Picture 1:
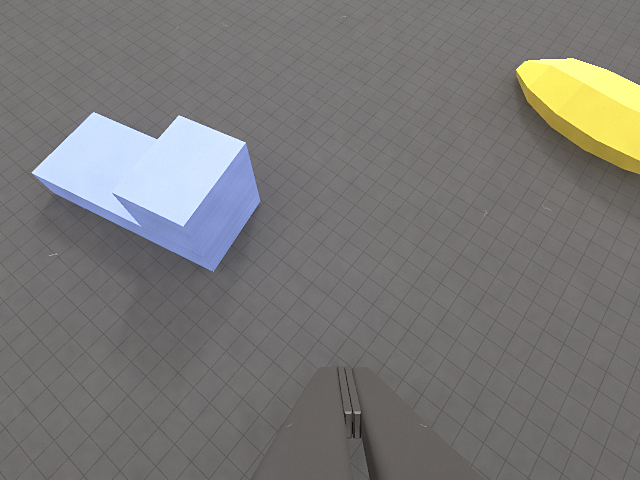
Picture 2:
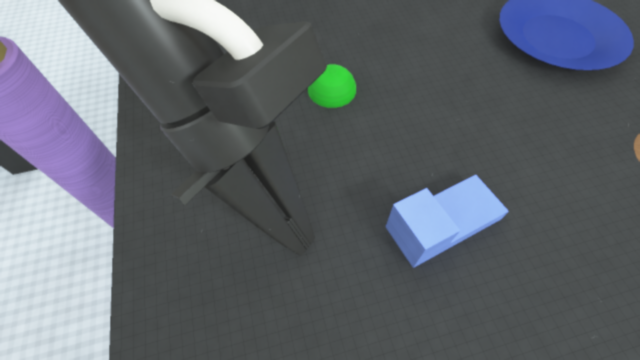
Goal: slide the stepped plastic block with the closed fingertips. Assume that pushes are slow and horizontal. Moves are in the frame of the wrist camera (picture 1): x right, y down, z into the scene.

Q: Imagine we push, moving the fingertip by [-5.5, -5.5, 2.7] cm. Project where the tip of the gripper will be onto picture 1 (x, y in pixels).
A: [214, 228]

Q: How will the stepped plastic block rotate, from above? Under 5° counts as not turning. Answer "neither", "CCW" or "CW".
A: neither
